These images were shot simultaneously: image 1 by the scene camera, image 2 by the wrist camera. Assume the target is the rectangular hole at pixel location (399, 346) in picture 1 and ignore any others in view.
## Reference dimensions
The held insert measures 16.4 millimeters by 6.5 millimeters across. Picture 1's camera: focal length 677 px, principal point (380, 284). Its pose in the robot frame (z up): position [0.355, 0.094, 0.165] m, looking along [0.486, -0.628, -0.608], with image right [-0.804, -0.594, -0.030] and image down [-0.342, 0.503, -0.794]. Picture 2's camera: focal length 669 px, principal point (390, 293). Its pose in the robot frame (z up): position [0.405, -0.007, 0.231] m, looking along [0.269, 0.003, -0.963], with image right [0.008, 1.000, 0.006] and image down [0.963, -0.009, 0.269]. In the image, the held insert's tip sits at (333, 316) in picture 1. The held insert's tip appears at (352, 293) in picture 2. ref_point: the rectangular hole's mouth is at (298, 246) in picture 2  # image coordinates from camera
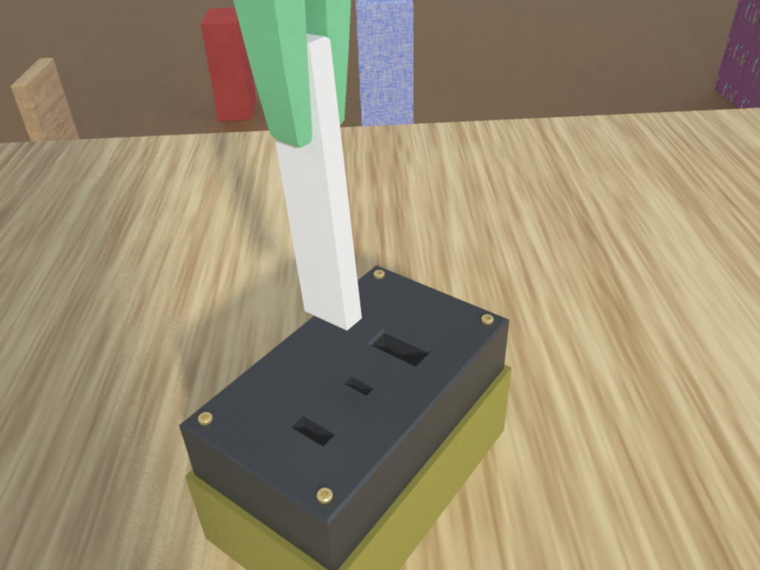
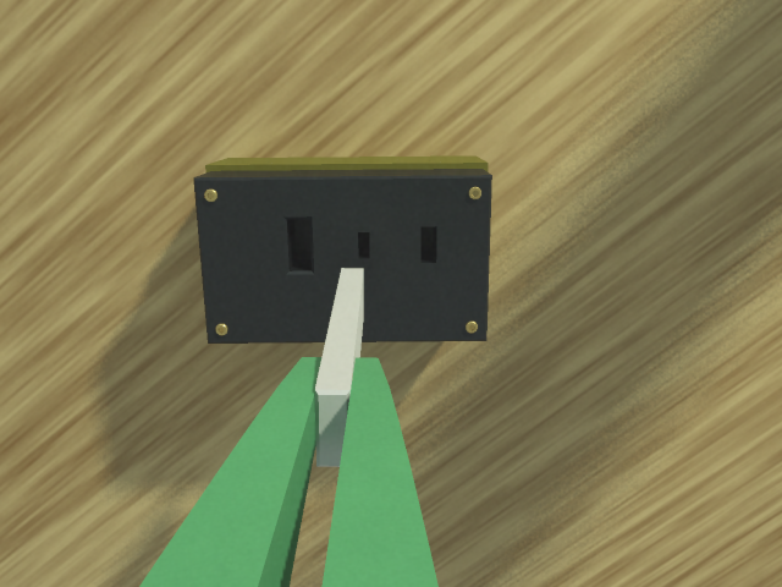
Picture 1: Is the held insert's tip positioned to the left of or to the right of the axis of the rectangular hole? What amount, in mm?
19.7 mm left
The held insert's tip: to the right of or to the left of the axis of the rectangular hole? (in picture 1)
left
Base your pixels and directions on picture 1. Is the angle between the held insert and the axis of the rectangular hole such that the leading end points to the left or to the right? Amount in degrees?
2 degrees right
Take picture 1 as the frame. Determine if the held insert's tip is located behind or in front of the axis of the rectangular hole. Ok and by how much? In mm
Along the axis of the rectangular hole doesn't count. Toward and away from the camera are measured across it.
7.4 mm in front
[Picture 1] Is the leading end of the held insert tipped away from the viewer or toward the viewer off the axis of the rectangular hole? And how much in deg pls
2 degrees toward
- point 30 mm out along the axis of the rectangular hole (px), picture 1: (398, 271)
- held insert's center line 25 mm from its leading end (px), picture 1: (322, 244)
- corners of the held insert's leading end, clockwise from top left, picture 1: (308, 312), (320, 303), (358, 320), (346, 329)
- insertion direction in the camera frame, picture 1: [0.03, 0.79, 0.61]
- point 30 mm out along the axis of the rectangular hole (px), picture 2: (285, 267)
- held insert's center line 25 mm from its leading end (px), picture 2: (348, 323)
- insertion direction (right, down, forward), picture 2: [-0.01, -0.27, 0.96]
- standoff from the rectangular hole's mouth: 20.4 mm
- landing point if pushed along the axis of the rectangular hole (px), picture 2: (355, 277)
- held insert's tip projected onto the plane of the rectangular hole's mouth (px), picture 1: (337, 366)
